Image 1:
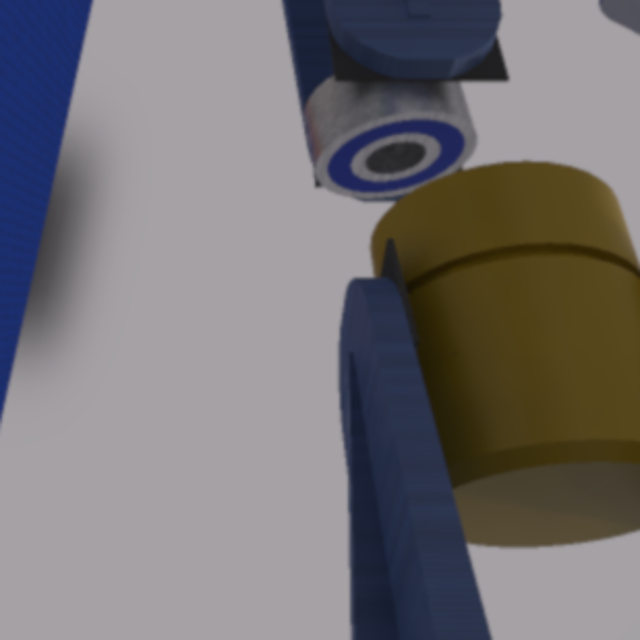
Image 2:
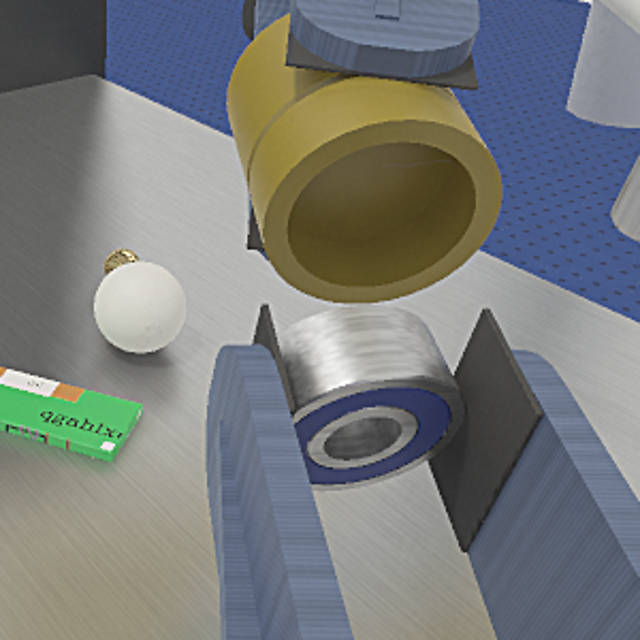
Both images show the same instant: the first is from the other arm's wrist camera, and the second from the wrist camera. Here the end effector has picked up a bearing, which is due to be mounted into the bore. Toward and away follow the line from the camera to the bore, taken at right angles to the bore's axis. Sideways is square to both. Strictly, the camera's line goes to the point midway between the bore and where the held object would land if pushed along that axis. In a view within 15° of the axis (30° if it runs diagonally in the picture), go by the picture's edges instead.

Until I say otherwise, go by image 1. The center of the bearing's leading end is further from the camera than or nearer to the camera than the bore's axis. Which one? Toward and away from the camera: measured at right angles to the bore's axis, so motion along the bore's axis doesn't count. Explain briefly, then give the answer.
Image 1: leading end at [395, 158], bore at [491, 236]
Image 2: leading end at [334, 368], bore at [380, 219]
Let g be the gap along the axis, d the offset away from image 1's camera, and s the offset to the right in image 1
s ≈ -10.4 mm
In image 1 it looks 13.8 mm out along the axis: 0.85 g - 0.53 d - 0.03 s = 13.8
In image 2 it looks -11.6 mm across the axis (right is positive): -0.65 d + 0.76 s = -11.6
Solving: g = 19.4 mm, d = 5.7 mm
Answer: Further
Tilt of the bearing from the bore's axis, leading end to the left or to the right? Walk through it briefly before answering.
Leading end at [395, 158]
10 mm back along its center line: [381, 102]
If it were straight, that would be at [386, 107]
The difference has a component of 4.5 px to the left
At about 6.74 px/mm, that's 4.5 / 6.74 = 0.7 mm
Its tail end leans asin(0.7 / 10) = 4° that way, so its leading end points to the right
Answer: Right
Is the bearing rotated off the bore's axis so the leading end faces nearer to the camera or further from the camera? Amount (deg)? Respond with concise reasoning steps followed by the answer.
Leading end at [395, 158]
10 mm back along its center line: [381, 102]
If it were straight, that would be at [386, 107]
The difference has a component of 6.5 px nearer to the camera
At about 4.32 px/mm, that's 6.5 / 4.32 = 1.5 mm
Its tail end leans asin(1.5 / 10) = 9° that way, so its leading end points further from the camera
Answer: Further, 9°
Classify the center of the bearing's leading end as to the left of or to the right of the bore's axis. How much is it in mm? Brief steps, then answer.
Leading end at [395, 158], bore at [491, 236]
Gap along the axis ≈ 19.6 mm
Pushed straight in, it lands at [414, 272]
Its miss has a component of 82.5 px to the left
Scale that way ≈ 7.95 px/mm
Offset = 82.5 / 7.95 = 10.4 mm
Answer: Left, 10.4 mm
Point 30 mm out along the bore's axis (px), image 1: [452, 64]
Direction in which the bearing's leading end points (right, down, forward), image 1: [0.11, 0.87, -0.49]
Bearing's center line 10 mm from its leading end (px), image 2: [362, 438]
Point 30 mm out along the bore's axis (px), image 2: [453, 389]
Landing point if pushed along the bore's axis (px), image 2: [301, 264]
